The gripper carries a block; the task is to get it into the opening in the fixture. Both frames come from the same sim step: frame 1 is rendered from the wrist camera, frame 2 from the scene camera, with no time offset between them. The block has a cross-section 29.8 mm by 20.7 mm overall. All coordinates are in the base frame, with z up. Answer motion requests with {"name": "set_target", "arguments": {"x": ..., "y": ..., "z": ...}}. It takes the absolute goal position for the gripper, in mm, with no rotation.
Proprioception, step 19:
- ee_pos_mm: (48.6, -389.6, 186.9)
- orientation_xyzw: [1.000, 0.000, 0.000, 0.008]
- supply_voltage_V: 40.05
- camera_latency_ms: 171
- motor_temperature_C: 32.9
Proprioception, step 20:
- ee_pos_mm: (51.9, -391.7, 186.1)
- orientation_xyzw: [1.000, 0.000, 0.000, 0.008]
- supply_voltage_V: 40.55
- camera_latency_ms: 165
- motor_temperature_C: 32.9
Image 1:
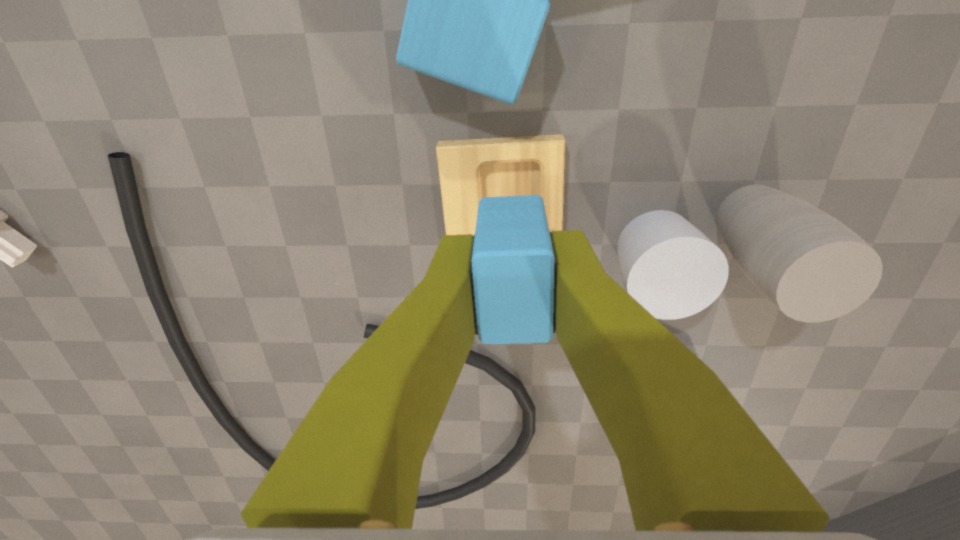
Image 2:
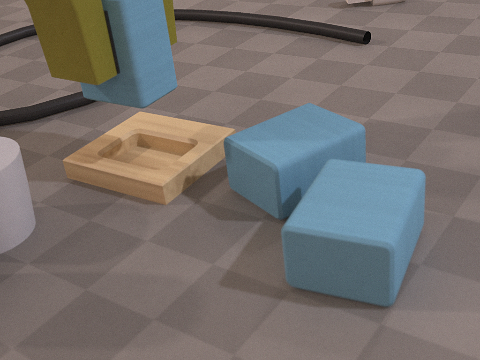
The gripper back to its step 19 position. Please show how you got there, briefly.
Now at (51.9, -391.7, 186.1)
Move by (-3.3, 2.1, 0.8)
x: 51.9 - 3.3 = 48.6
y: -391.7 + 2.1 = -389.6
z: 186.1 + 0.8 = 186.9
Answer: {"name": "set_target", "arguments": {"x": 48.6, "y": -389.6, "z": 186.9}}
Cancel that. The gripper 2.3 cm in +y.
{"name": "set_target", "arguments": {"x": 51.9, "y": -368.7, "z": 186.1}}
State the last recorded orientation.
[1.000, 0.000, 0.000, 0.008]
